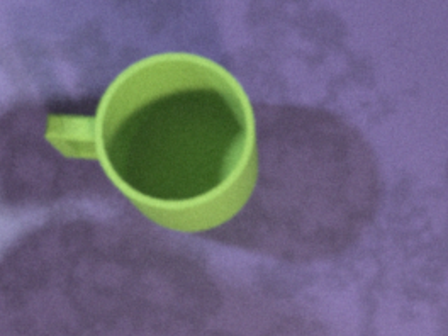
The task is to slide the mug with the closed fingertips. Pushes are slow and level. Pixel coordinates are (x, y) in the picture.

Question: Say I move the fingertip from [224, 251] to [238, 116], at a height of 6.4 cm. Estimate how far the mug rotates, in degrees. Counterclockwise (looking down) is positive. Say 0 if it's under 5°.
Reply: 38
